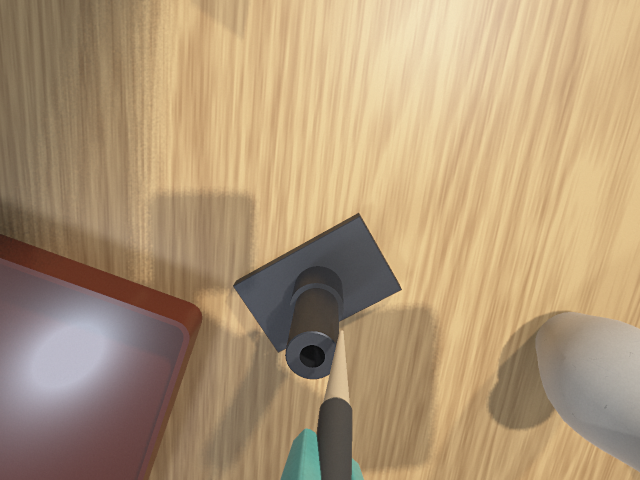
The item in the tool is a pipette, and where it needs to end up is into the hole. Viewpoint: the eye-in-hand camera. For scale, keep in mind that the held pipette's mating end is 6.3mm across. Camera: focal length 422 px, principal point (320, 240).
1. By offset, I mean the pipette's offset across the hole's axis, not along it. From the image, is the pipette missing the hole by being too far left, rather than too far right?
No

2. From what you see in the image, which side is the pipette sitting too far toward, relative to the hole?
The right

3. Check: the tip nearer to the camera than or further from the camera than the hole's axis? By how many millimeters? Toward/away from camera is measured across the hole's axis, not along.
nearer, 10 mm

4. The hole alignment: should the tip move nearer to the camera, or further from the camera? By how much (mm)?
further, 10 mm

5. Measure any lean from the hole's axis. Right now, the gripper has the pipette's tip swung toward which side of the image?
Right

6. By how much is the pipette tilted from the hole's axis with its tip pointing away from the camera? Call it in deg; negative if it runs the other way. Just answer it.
-2

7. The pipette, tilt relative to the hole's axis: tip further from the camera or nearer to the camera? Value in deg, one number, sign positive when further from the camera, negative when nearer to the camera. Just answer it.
-2

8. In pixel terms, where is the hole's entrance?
(312, 356)

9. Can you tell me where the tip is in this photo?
(341, 332)

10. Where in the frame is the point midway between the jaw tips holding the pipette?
(326, 449)

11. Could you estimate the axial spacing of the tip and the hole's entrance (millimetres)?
2 mm

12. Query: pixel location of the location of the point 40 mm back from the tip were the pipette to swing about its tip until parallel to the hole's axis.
(344, 426)

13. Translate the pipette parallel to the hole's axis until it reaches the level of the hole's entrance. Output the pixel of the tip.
(341, 329)

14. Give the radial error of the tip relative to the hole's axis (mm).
13 mm
